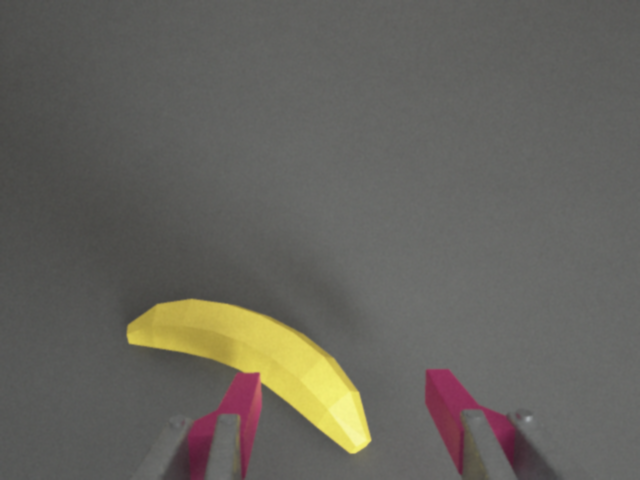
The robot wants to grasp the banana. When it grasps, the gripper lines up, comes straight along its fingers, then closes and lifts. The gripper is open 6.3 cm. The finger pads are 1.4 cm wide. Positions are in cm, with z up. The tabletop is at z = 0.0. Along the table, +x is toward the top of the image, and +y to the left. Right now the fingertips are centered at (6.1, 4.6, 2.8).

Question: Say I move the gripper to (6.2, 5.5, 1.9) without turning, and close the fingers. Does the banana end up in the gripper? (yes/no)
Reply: no
